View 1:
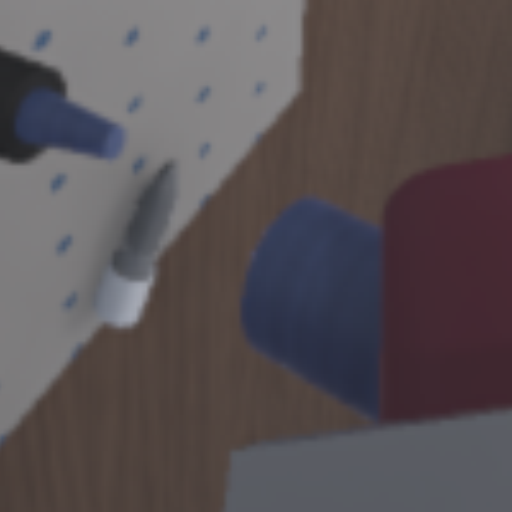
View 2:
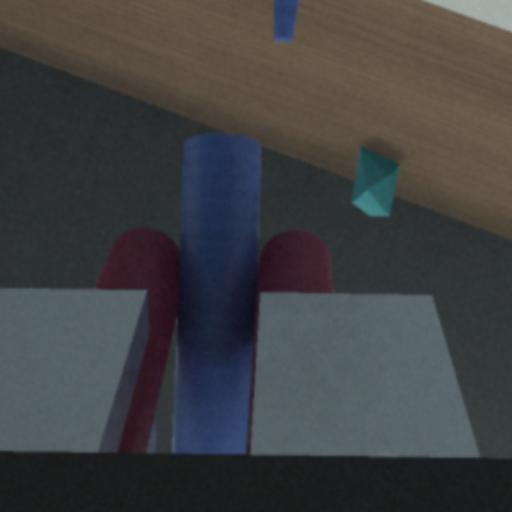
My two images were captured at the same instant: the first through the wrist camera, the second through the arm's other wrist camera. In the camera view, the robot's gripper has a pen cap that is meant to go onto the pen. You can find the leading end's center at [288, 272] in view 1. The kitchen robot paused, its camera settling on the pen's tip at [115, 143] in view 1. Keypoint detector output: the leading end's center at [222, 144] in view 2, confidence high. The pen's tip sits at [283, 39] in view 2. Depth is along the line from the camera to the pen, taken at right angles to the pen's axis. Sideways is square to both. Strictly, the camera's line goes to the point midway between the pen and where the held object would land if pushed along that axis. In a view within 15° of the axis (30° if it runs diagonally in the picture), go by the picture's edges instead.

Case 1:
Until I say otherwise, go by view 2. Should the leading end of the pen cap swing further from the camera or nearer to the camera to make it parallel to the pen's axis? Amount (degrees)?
Nearer, 8 degrees
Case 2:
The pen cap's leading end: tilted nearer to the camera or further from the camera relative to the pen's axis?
Further
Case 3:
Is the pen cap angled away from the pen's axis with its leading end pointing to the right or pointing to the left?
Left
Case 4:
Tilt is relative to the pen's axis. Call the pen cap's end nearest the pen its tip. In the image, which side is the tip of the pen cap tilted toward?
Left
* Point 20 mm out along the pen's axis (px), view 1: [302, 209]
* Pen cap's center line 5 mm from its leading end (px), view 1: [333, 296]
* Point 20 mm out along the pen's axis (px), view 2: [273, 167]
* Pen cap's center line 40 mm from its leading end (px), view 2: [214, 406]
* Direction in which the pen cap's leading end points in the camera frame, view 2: [0.02, -0.99, 0.16]
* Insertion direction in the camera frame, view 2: [0.08, -1.00, 0.02]
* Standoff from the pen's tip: 17 mm
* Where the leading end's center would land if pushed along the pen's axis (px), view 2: [231, 35]
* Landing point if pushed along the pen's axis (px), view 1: [133, 212]
